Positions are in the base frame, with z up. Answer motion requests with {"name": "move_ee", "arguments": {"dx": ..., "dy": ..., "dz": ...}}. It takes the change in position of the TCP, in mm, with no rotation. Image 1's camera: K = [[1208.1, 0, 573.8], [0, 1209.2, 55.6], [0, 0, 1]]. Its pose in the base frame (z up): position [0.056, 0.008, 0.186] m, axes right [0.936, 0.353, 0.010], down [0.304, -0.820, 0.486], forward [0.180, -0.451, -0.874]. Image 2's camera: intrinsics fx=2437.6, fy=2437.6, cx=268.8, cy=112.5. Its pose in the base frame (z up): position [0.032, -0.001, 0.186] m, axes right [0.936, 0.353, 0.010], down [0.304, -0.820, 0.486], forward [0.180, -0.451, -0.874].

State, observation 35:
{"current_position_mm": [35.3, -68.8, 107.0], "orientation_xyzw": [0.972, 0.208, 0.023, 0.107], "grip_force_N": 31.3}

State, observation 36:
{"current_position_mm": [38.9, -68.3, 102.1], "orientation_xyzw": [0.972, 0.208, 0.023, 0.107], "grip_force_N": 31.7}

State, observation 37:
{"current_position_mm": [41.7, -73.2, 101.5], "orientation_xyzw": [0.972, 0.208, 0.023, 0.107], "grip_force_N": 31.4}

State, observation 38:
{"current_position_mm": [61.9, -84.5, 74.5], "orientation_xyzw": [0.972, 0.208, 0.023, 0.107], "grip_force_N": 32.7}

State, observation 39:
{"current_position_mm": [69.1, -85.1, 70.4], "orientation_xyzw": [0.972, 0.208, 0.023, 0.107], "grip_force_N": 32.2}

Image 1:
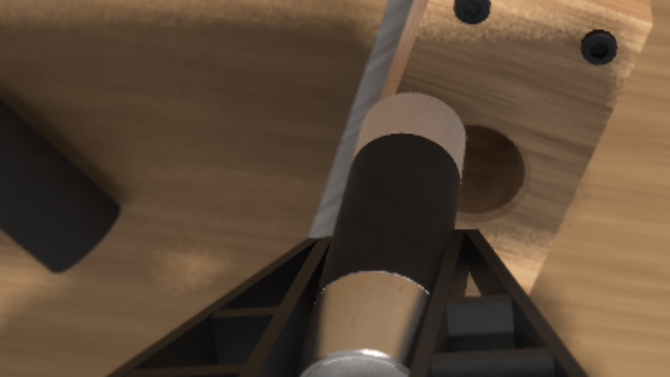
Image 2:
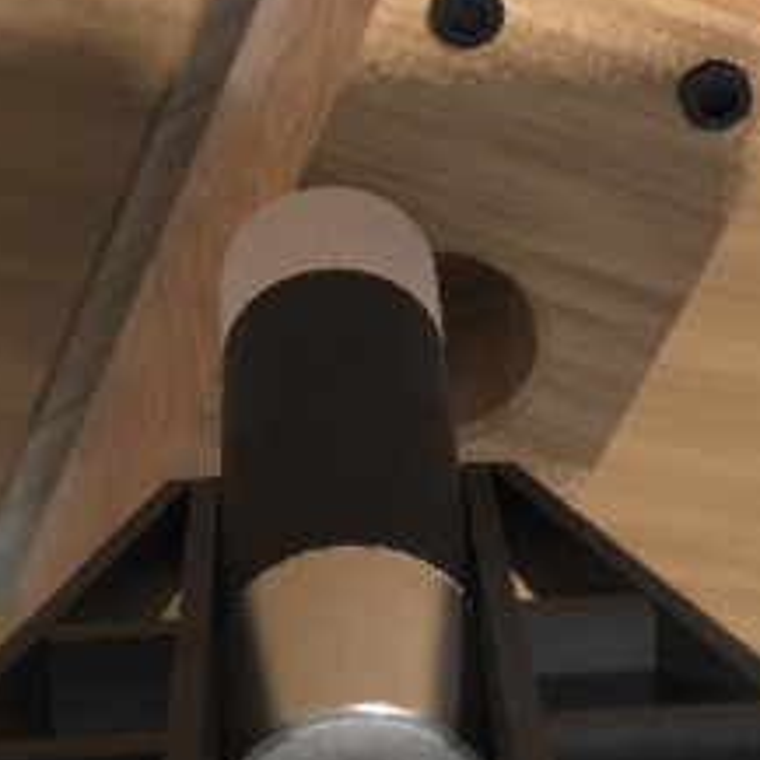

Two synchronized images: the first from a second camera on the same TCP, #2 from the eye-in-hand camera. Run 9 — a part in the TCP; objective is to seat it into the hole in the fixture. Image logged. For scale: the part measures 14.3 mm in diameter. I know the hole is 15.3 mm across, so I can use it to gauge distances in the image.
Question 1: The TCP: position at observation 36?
[38.9, -68.3, 102.1]
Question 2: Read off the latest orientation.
[0.972, 0.208, 0.023, 0.107]
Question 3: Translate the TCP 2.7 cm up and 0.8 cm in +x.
{"name": "move_ee", "arguments": {"dx": 8.0, "dy": 0.0, "dz": 27.0}}
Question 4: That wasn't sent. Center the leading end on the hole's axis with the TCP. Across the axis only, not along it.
{"name": "move_ee", "arguments": {"dx": 9.6, "dy": -4.4, "dz": 0.0}}
